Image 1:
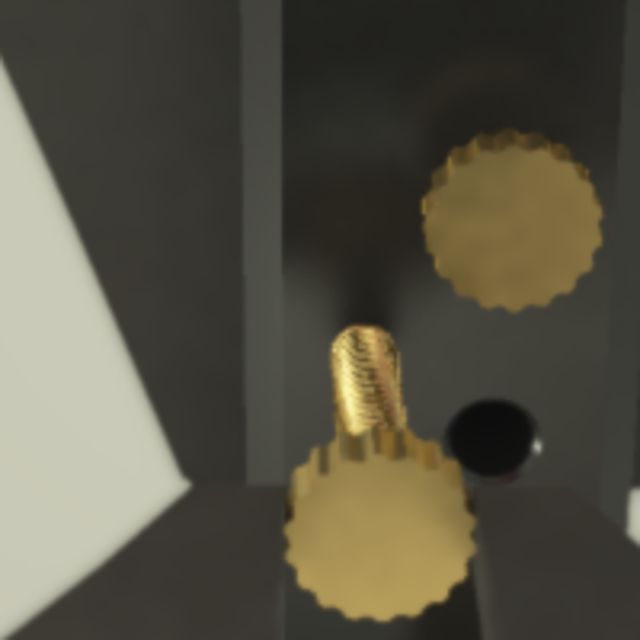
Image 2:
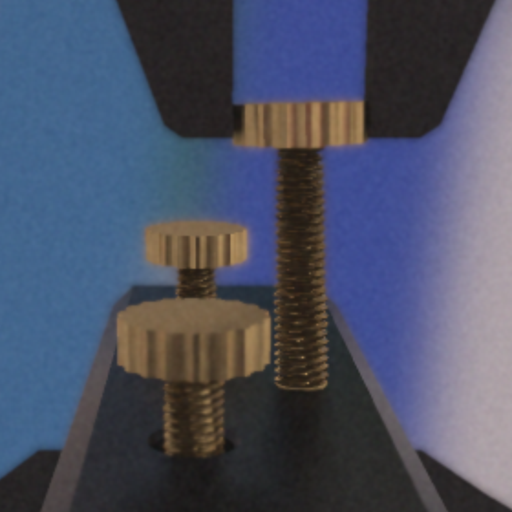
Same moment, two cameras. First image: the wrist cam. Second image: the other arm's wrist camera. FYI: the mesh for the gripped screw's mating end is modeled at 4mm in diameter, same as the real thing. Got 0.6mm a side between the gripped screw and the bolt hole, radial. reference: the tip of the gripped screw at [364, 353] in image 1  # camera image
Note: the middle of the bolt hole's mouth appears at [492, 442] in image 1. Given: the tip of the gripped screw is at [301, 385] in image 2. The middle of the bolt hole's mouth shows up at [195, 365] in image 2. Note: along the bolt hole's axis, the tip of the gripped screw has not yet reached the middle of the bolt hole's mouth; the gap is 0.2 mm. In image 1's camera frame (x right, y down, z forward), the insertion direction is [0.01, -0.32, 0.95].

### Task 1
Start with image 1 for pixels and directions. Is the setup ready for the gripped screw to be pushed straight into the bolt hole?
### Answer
No. Tilt the gripped screw's back end 2.1 deg toward the viewer, pivoting on its tip. Shift the gripped screw 0.7 cm to the right and 0.7 cm away from the viewer. Then push it straight in.
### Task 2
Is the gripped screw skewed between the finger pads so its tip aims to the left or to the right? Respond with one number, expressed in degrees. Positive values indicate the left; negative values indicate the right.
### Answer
1.4
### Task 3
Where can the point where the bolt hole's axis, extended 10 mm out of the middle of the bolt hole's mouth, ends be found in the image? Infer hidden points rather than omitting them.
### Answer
[506, 524]
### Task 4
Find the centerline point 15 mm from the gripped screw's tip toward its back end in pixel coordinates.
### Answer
[375, 481]
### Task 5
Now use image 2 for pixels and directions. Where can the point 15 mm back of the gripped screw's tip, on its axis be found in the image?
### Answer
[299, 182]
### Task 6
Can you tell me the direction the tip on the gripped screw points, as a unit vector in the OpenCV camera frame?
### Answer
[0.02, 0.98, 0.18]
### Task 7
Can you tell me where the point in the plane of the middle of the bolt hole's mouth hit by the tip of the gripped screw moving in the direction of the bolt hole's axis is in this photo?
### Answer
[301, 388]
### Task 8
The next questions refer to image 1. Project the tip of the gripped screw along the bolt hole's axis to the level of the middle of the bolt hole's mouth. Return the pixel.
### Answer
[364, 351]
